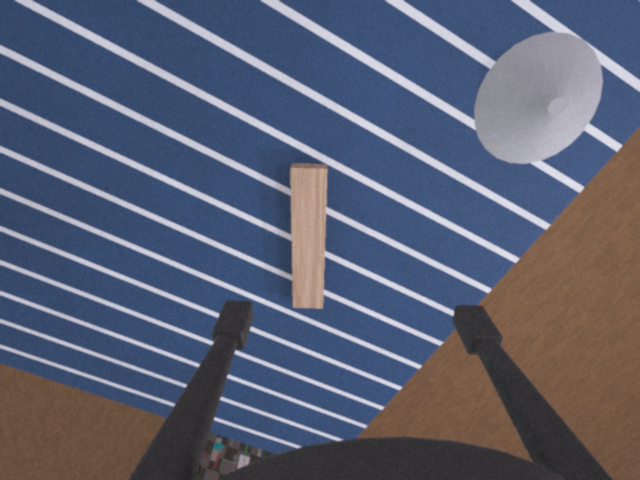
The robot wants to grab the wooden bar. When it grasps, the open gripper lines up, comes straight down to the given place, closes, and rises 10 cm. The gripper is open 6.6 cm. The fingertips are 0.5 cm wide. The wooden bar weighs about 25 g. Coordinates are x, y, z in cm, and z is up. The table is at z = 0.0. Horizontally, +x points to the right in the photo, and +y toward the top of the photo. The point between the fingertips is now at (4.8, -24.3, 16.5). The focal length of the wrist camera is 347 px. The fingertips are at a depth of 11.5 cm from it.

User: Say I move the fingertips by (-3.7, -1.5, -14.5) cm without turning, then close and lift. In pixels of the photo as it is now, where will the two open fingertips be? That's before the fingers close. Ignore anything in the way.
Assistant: (241, 200) and (332, 201)

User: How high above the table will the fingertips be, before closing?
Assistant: 2.0 cm

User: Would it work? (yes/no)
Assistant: no

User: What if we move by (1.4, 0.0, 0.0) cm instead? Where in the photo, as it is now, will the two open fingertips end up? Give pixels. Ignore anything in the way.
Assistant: (295, 309) and (496, 313)

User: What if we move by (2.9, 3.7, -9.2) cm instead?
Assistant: (335, 140) and (463, 142)

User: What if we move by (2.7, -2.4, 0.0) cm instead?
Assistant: (333, 363) and (516, 367)

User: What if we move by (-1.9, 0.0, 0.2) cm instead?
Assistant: (194, 312) and (396, 316)

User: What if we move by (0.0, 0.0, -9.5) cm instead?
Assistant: (284, 205) and (399, 207)

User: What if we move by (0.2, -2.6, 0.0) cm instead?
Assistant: (265, 367) and (447, 370)

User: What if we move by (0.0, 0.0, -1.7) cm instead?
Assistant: (261, 281) and (438, 284)

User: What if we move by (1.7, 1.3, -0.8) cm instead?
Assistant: (306, 263) and (504, 266)
